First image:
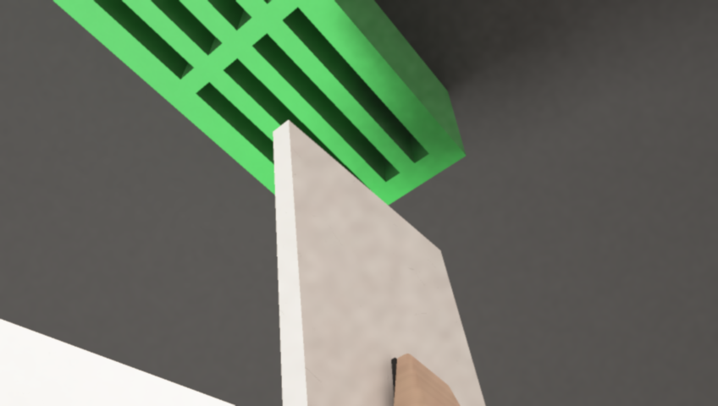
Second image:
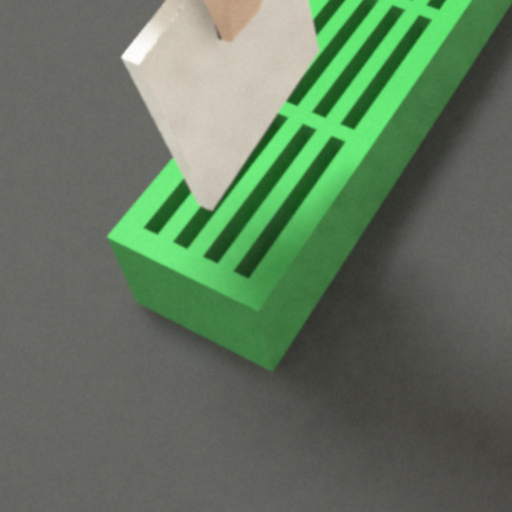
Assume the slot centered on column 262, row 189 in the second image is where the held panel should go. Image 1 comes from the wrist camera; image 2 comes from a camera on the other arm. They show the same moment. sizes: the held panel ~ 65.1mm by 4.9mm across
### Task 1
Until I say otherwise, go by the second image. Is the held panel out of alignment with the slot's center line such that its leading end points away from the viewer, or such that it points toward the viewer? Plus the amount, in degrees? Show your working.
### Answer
If it were straight, the held panel would be seen about 40° from end-on
It's seen about 33° from end-on
Its tail end leans 40 - 33 = 7° toward the viewer, so its leading end points away from the viewer
=> Away, 7 deg

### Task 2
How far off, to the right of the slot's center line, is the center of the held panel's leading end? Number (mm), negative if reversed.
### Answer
3.5

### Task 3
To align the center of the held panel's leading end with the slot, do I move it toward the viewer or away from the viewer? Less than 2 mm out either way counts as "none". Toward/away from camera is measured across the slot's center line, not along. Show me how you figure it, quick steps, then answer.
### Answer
The second image: leading end at x=261, y=124, slot at x=262, y=189
The first image: leading end at x=366, y=197, slot at x=331, y=114
Let g be the gap along the axis, d the offset away from the second image's camera, and s the offset to the right in the second image
s ≈ 3.5 mm
In the second image it looks 20.2 mm out along the axis: 0.59 g + 0.81 d - 0.01 s = 20.2
In the first image it looks 9.7 mm across the axis (right is positive): -0.99 d + 0.13 s = 9.7
Solving: g = 47.1 mm, d = -9.3 mm
=> Away

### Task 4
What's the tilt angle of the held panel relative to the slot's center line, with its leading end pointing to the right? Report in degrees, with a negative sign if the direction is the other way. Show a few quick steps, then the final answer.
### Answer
Leading end at x=261, y=124
30 mm back along its center line: x=242, y=70
If it were straight, that would be at x=249, y=59
The difference has a component of 8.7 px to the left
At about 3.5 px/mm, that's 8.7 / 3.5 = 2.5 mm
Its tail end leans asin(2.5 / 30) = 5° that way, so its leading end points to the right
=> 5
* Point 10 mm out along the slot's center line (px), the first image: x=331, y=130
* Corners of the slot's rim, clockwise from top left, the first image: x=251, y=45, x=266, y=33, x=400, y=172, x=385, y=182
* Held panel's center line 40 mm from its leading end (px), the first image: x=389, y=322
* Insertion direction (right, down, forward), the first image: [-0.02, -0.62, 0.79]
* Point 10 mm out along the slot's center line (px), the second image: x=259, y=173
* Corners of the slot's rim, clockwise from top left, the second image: x=302, y=123, x=317, y=129, x=217, y=264, x=202, y=256
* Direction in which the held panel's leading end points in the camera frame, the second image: [0.05, 0.49, 0.87]
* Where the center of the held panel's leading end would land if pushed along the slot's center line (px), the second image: x=276, y=209
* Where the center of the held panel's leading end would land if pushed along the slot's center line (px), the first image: x=361, y=108

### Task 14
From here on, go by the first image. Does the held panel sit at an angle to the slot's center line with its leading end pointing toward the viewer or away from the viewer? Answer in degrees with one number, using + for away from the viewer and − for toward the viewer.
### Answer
-6

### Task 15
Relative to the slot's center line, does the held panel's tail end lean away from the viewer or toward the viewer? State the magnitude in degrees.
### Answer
Away, 6 deg
